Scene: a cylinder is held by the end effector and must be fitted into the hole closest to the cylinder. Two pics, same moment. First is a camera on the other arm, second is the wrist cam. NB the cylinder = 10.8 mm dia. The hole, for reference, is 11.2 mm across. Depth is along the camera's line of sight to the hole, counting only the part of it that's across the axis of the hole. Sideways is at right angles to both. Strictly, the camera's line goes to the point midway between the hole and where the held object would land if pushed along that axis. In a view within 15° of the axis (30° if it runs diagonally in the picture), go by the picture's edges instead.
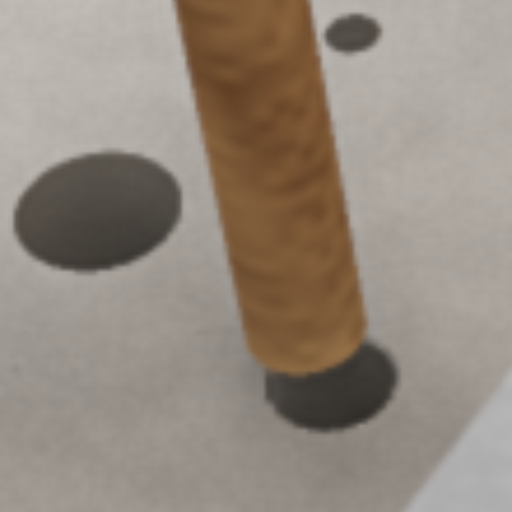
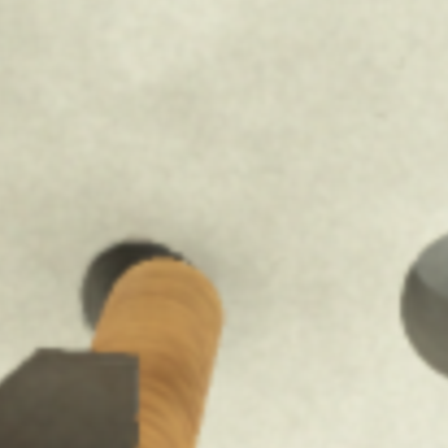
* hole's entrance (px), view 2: [139, 299]
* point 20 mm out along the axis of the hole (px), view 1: [306, 224]
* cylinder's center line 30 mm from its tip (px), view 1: [258, 81]

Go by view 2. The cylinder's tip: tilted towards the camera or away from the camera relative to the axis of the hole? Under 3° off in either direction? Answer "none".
none
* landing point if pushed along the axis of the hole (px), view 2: [170, 302]
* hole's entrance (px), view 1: [332, 380]
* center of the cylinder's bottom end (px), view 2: [165, 315]
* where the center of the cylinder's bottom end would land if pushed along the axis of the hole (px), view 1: [311, 363]
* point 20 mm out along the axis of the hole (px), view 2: [113, 363]
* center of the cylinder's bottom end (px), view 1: [306, 328]
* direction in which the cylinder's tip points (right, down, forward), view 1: [0.03, 0.73, 0.68]

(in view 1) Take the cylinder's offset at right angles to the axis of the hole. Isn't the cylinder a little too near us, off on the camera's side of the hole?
No
